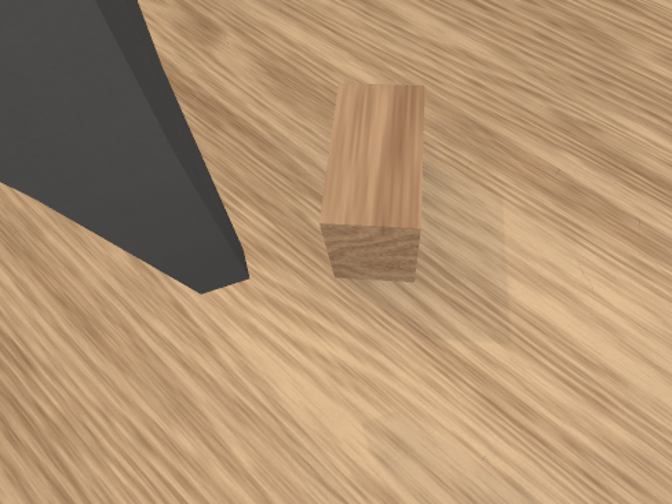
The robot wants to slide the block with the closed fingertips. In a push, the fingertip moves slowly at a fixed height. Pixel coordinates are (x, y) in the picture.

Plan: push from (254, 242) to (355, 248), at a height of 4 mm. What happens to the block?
It slides, and turns counterclockwise by about 25° (seen from above).
